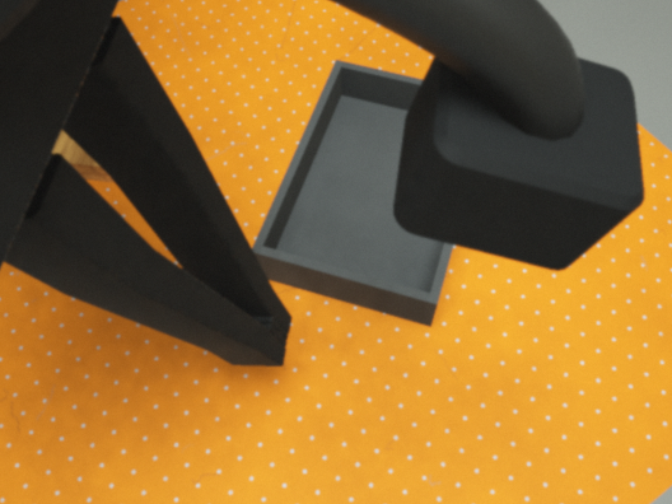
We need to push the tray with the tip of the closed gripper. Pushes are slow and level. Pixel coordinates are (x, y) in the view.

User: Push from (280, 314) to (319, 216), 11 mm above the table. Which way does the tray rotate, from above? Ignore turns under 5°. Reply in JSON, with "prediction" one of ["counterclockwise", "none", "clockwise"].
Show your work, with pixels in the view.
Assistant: In the view, it goes mostly up.
The center of mass is at (379, 188).
The push's line passes left of the center of mass.
Pushing up, left of the center of mass, turns it clockwise.
Answer: {"prediction": "clockwise"}
